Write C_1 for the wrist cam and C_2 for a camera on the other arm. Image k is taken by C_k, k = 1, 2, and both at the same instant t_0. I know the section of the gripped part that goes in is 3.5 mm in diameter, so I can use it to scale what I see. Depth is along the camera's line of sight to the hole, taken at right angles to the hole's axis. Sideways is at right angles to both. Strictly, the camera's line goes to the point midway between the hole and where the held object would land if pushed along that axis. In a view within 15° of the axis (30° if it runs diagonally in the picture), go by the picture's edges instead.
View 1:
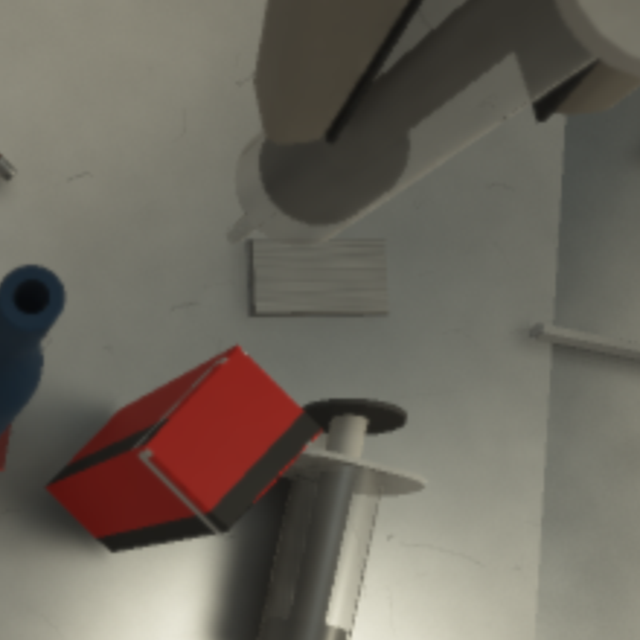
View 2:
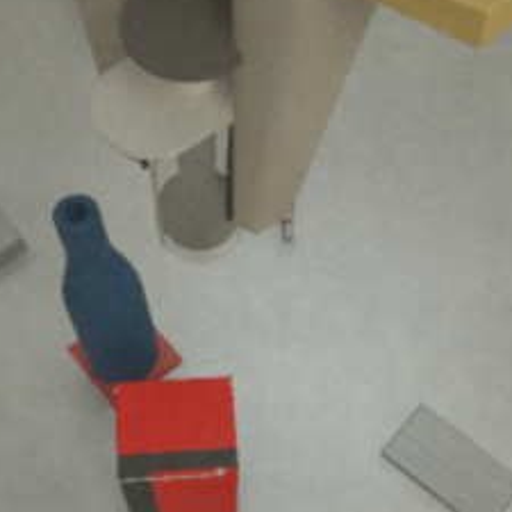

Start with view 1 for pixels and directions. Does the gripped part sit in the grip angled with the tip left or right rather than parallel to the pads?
Left
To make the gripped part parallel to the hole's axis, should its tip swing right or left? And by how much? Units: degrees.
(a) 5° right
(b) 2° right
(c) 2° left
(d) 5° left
a
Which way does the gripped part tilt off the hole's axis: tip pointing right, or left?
Left
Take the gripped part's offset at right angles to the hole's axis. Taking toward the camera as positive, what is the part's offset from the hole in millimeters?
-29.2 mm
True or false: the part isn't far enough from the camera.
False
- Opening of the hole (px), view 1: (31, 296)
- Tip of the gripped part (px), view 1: (233, 235)
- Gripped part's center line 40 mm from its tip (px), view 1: (429, 75)
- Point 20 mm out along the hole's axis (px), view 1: (64, 240)
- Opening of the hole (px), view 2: (75, 212)
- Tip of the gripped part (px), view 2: (202, 260)
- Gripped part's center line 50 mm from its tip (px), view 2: (195, 137)
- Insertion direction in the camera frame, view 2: [0.05, 0.47, 0.88]
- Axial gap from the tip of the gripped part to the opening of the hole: 0.3 mm
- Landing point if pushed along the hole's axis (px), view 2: (202, 261)
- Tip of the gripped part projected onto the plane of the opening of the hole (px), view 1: (233, 236)
